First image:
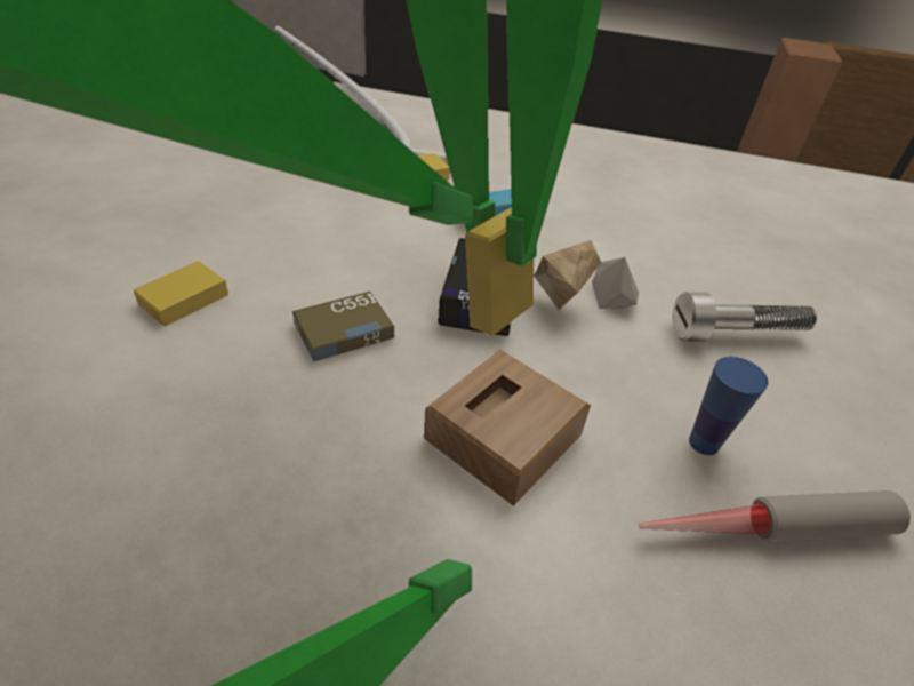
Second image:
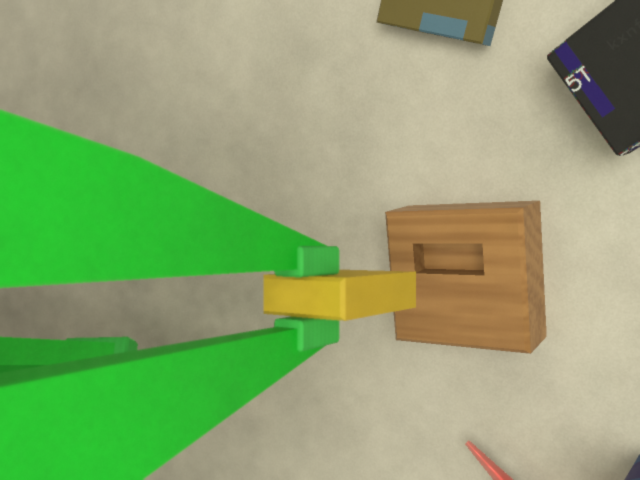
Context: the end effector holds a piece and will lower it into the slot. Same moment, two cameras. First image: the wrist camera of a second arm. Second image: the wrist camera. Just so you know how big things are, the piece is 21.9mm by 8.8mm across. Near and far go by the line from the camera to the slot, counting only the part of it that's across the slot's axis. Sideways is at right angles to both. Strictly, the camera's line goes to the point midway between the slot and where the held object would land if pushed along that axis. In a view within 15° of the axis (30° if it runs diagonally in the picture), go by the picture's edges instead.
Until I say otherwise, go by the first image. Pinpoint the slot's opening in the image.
(493, 396)
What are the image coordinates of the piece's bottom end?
(502, 317)
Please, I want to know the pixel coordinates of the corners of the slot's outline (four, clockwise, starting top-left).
(463, 405), (502, 374), (522, 387), (484, 420)
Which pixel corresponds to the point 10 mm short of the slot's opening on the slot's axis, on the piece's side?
(496, 377)
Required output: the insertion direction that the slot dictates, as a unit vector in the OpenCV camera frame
[-0.07, 0.74, 0.67]
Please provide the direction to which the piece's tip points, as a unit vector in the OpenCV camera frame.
[0.06, 0.81, 0.58]
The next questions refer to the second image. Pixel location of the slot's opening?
(447, 258)
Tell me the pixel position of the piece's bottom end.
(378, 287)
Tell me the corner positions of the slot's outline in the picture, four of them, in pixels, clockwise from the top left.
(412, 243), (482, 243), (484, 275), (415, 273)
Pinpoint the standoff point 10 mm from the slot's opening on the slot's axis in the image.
(433, 265)
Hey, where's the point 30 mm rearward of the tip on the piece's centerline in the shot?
(309, 295)
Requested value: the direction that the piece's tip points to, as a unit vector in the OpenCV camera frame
[0.57, 0.00, 0.82]
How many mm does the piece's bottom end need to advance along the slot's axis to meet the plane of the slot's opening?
39.0 mm
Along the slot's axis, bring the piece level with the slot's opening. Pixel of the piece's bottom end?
(440, 258)
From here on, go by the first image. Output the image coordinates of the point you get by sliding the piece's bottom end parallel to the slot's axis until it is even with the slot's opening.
(489, 399)
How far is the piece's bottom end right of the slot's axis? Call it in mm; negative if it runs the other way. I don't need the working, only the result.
-1.2
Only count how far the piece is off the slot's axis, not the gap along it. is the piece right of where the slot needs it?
no
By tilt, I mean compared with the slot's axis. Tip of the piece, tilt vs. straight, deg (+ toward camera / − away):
5°
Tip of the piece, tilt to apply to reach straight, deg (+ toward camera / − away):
-5°
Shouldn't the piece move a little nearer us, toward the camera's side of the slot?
No
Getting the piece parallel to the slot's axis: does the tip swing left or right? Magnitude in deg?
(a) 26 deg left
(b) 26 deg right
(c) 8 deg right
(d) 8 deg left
d
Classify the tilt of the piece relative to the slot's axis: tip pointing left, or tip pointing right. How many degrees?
Right, 8 deg
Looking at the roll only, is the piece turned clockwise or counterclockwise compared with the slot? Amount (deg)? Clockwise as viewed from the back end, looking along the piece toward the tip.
0 deg
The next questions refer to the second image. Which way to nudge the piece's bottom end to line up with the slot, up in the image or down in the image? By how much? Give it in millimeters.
Down, 0.9 mm
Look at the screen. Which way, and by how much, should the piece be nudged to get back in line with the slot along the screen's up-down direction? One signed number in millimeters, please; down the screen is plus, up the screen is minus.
+0.9 mm
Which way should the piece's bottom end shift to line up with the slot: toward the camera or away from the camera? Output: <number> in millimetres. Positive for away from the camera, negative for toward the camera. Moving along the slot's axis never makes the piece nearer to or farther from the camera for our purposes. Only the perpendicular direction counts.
-2.0
